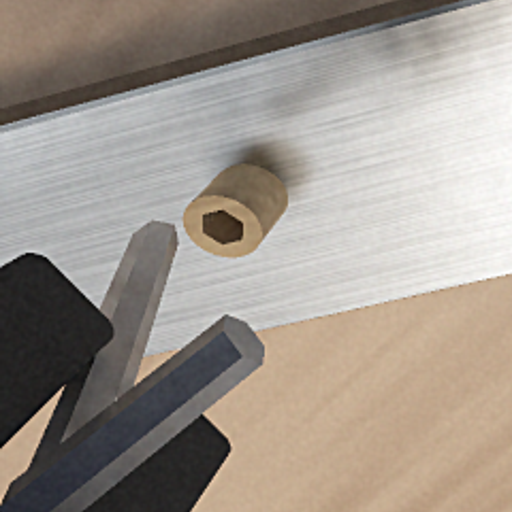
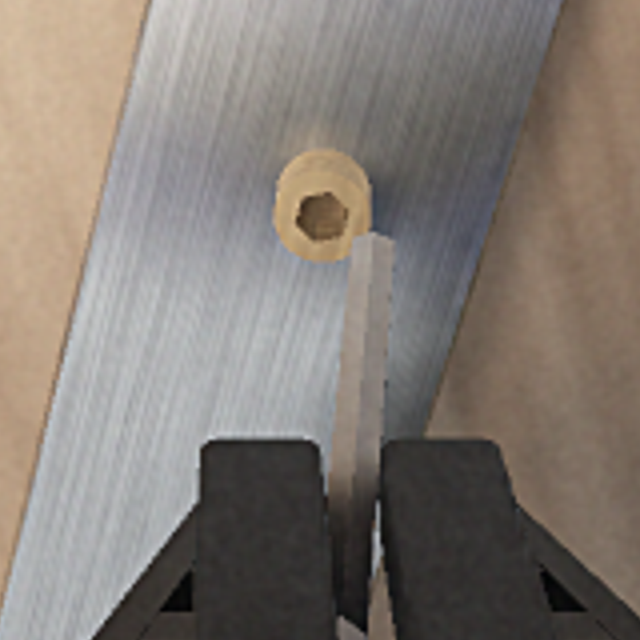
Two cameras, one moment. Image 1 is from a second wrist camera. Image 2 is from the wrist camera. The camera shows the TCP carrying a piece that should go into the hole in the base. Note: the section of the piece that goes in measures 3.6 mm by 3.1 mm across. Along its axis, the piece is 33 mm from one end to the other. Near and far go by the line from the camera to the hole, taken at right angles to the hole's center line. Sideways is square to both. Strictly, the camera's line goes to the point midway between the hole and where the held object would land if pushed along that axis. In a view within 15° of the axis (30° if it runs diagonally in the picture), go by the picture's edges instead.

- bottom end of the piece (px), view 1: (156, 237)
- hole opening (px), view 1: (222, 227)
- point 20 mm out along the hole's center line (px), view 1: (68, 404)
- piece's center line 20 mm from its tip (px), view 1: (107, 366)
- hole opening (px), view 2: (322, 217)
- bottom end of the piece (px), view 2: (373, 245)
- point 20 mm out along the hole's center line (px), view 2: (315, 331)
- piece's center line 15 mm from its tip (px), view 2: (358, 422)
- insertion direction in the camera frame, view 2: [0.08, -0.24, 0.97]
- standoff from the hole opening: 5.5 mm
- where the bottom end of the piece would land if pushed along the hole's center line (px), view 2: (372, 218)
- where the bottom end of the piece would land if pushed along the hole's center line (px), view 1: (193, 199)

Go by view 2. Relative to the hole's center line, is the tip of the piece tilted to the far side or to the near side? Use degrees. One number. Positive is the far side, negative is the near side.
-29.2

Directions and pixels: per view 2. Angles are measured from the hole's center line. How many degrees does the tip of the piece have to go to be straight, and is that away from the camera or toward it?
29.2°, away from the camera

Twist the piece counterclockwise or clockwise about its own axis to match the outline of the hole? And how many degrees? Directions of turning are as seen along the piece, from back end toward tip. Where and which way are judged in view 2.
14.3° clockwise

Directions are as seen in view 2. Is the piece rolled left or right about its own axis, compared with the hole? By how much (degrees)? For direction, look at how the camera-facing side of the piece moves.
14.3° left

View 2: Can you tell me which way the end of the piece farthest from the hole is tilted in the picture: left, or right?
Left

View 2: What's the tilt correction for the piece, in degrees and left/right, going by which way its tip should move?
4.1° left

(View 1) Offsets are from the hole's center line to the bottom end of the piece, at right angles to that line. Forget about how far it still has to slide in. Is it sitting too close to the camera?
Yes

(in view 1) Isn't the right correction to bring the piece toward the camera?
No
